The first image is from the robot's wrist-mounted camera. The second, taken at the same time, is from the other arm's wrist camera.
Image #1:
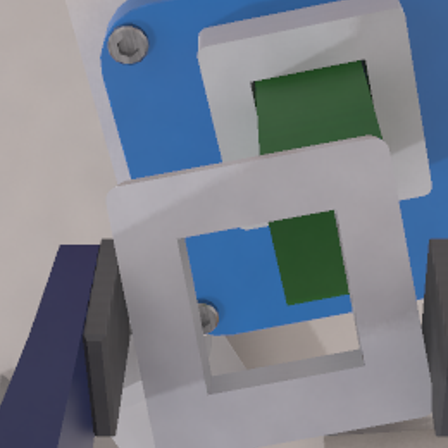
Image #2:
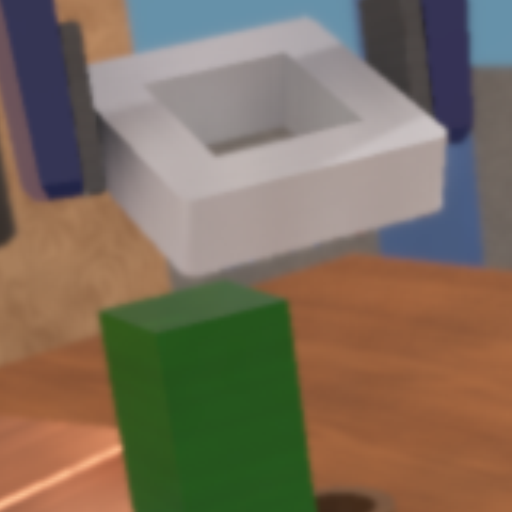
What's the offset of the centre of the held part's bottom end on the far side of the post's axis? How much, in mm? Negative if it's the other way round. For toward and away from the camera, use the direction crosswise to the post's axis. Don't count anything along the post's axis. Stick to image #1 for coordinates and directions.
-1.5
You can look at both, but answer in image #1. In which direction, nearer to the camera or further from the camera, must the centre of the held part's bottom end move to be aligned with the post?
further
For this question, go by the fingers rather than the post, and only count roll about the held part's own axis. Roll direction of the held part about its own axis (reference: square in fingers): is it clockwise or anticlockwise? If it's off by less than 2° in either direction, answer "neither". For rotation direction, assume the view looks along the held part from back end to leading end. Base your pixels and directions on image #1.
anticlockwise
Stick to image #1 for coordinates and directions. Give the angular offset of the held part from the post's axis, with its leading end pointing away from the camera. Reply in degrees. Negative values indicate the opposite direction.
21
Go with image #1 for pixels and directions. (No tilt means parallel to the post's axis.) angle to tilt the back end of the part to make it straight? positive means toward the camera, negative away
-21°
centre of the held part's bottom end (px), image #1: (271, 289)
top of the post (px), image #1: (338, 240)
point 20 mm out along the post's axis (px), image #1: (352, 323)
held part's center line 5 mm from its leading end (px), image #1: (271, 296)
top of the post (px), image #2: (191, 305)
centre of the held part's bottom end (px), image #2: (251, 178)
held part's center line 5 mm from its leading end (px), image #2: (251, 137)
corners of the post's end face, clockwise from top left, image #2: (97, 310), (224, 279), (288, 299), (155, 333)
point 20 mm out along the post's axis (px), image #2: (163, 125)
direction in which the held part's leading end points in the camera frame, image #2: [-0.03, 0.73, 0.68]
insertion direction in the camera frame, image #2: [0.12, 0.91, 0.39]
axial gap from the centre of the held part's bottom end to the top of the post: 12.8 mm
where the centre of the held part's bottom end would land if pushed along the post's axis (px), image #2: (266, 291)
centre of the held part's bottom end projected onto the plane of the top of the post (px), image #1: (268, 238)
